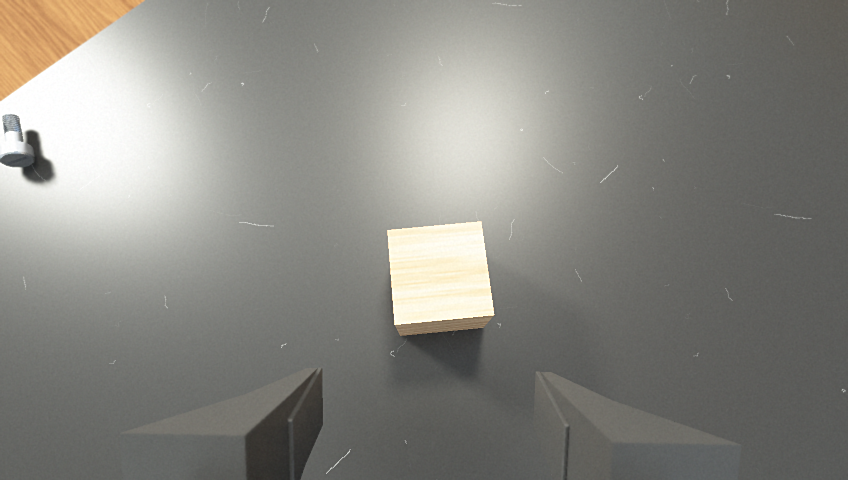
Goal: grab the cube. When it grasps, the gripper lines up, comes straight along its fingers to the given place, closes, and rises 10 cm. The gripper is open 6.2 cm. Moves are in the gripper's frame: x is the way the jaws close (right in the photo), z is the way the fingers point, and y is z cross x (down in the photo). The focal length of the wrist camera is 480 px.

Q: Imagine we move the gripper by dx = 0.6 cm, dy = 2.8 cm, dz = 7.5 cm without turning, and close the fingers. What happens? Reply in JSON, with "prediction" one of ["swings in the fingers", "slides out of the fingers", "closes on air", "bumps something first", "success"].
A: {"prediction": "closes on air"}

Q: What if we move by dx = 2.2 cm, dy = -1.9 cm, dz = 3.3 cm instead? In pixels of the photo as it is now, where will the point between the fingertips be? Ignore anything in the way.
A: [490, 305]

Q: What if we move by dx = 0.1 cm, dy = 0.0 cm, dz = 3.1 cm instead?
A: [432, 358]

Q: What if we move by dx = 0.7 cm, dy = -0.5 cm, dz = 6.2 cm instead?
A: [445, 319]

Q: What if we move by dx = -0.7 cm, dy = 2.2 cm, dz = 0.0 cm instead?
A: [403, 466]

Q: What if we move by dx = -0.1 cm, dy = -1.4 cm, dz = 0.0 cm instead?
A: [423, 351]

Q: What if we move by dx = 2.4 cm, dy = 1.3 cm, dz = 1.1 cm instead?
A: [503, 422]
